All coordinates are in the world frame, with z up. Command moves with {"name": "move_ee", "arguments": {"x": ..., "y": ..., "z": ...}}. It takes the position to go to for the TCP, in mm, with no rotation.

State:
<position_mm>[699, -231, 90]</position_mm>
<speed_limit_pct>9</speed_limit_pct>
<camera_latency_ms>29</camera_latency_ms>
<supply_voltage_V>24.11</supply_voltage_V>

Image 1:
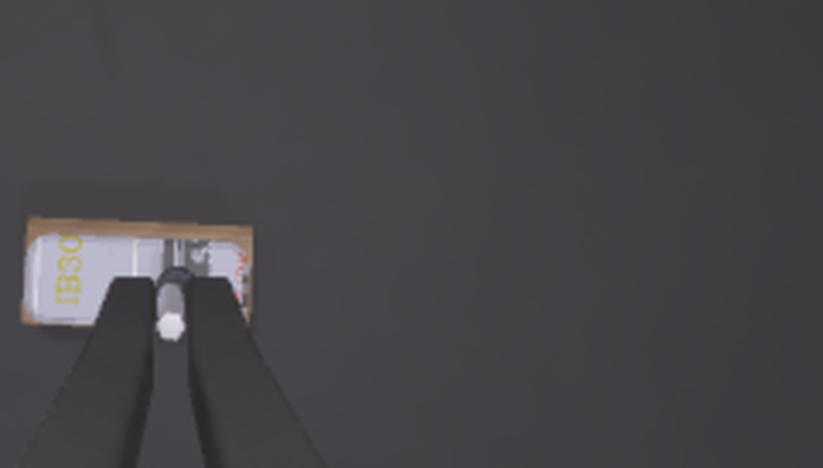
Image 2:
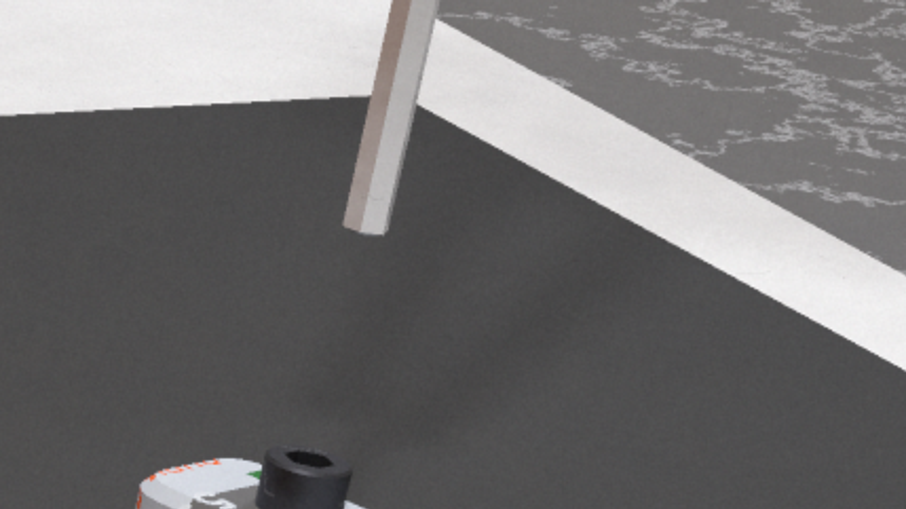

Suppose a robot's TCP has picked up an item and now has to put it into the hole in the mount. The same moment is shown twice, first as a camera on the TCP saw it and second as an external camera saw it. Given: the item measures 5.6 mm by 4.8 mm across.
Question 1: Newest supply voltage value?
24.11 V
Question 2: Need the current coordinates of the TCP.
[699, -231, 90]
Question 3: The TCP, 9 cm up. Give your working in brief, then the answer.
Now at [699, -231, 90]
Move by [0, 0, 90]
x: 699 + 0 = 699
y: -231 + 0 = -231
z: 90 + 90 = 180
=> {"name": "move_ee", "arguments": {"x": 699, "y": -231, "z": 180}}
